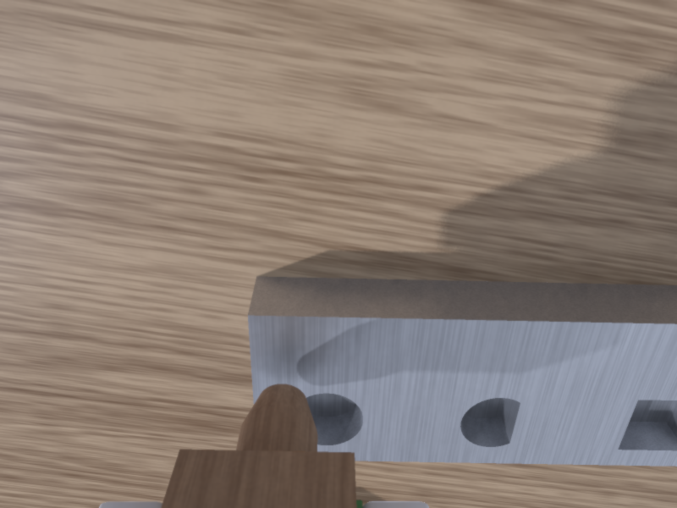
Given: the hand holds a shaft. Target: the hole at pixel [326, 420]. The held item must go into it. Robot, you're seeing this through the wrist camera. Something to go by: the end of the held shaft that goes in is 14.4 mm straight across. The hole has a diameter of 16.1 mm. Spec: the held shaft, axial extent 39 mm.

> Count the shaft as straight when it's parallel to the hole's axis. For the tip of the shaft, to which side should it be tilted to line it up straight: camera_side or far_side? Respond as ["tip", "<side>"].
["tip", "camera_side"]
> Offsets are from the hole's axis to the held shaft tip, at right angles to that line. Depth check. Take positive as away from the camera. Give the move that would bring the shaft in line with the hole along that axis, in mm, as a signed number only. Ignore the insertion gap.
+11.3
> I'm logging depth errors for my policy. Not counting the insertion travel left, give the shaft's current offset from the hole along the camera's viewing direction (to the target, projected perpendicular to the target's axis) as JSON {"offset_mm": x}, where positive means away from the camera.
{"offset_mm": -11.3}
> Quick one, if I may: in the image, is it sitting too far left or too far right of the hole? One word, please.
left
